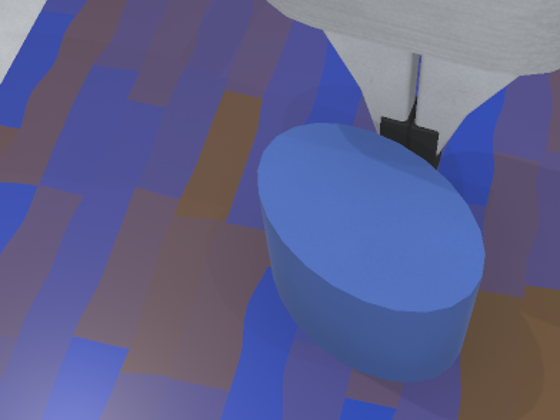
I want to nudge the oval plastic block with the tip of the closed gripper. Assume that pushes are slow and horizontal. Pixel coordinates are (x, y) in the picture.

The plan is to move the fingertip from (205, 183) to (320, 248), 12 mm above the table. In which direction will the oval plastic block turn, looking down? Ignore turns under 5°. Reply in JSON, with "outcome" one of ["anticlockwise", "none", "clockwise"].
{"outcome": "none"}
